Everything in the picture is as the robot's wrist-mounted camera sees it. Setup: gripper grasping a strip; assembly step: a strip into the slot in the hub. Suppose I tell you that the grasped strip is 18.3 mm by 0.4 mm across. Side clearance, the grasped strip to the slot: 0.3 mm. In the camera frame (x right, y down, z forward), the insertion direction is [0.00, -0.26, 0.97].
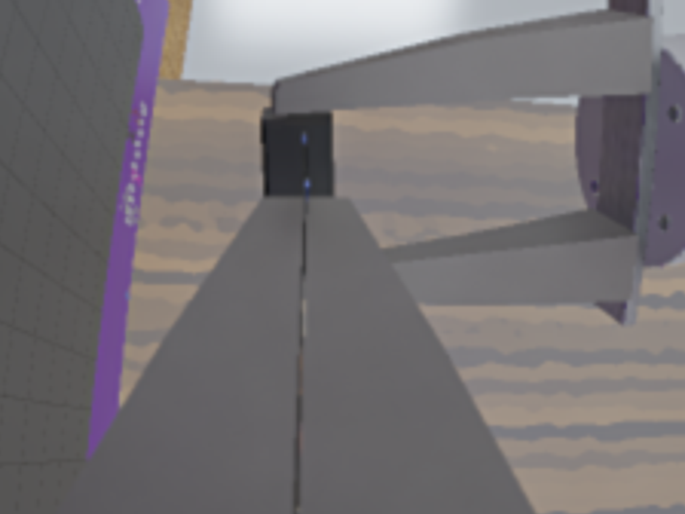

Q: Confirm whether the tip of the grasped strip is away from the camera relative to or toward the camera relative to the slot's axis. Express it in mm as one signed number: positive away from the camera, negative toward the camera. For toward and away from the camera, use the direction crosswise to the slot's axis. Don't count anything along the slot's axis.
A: -6.0

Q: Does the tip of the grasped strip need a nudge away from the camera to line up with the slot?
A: Yes

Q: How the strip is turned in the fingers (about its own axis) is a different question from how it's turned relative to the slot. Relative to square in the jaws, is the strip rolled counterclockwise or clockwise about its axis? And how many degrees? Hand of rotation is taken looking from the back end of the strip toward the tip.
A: 1° counterclockwise

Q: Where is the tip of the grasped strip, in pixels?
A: (305, 167)

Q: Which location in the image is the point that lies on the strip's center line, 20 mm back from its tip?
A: (305, 193)

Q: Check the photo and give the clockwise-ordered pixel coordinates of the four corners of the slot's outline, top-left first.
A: (302, 147), (305, 147), (308, 217), (304, 217)

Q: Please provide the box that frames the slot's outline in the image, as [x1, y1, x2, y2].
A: [302, 147, 308, 217]

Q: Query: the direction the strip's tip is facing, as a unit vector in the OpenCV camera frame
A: [-0.02, -0.27, 0.96]

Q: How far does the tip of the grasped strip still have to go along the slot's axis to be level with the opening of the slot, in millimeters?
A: Unclear at this size: probably 3 to 24 mm. A closer look would settle it.

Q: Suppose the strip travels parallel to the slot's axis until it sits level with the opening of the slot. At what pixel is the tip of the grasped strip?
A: (305, 160)

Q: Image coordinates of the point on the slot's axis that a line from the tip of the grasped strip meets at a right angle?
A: (304, 190)
